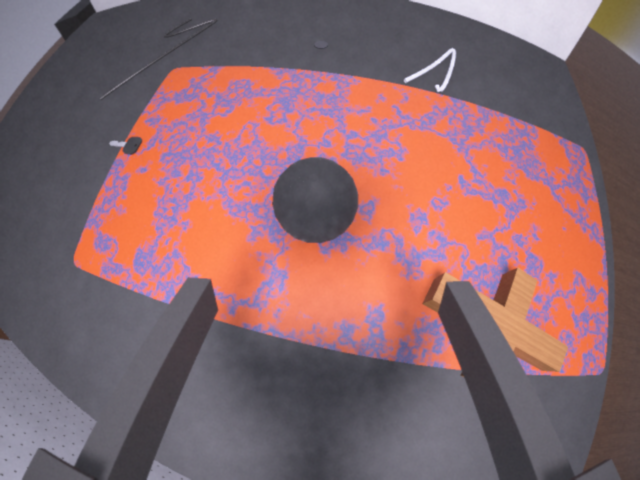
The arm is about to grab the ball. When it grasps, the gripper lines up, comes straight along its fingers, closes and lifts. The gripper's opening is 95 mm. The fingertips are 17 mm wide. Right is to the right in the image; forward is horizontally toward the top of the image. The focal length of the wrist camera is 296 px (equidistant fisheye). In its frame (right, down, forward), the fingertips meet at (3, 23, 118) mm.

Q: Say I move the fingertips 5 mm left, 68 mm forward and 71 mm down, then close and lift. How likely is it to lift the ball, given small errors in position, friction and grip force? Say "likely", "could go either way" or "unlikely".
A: unlikely

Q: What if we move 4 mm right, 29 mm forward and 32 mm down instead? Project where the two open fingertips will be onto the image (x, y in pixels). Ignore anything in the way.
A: (249, 249) and (421, 251)

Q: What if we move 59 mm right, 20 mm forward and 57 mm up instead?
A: (374, 176) and (618, 200)

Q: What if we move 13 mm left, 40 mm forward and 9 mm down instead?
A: (207, 214) and (399, 216)

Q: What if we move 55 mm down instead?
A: (248, 307) and (407, 309)

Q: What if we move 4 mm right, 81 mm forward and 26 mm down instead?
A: (253, 163) and (412, 164)

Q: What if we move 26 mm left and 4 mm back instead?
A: (163, 299) and (380, 308)

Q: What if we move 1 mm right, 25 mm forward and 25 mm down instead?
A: (239, 253) and (421, 255)

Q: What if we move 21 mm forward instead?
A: (220, 246) and (436, 248)
